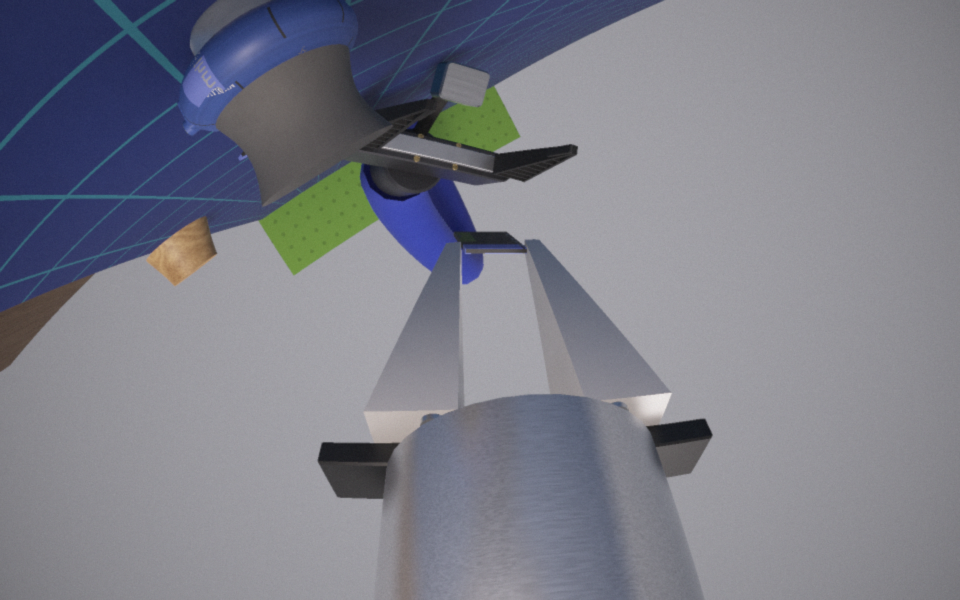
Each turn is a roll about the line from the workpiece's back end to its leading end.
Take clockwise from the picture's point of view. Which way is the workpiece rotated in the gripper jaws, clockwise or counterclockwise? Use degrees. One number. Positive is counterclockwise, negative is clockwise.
-5
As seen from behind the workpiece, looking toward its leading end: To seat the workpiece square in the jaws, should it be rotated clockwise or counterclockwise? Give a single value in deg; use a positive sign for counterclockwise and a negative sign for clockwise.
5
